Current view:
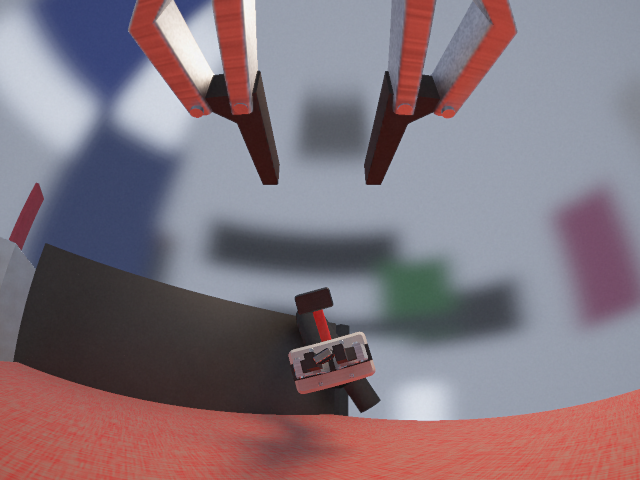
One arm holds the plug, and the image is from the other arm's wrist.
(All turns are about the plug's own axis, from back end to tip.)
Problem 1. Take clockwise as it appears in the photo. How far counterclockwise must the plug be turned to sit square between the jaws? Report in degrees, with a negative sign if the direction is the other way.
-17
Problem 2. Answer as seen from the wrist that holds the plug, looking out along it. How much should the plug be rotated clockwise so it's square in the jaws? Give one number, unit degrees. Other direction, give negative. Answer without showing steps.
-17
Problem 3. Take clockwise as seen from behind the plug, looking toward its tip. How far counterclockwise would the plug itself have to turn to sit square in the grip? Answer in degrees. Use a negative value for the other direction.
17
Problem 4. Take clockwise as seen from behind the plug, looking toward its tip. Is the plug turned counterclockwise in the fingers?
no
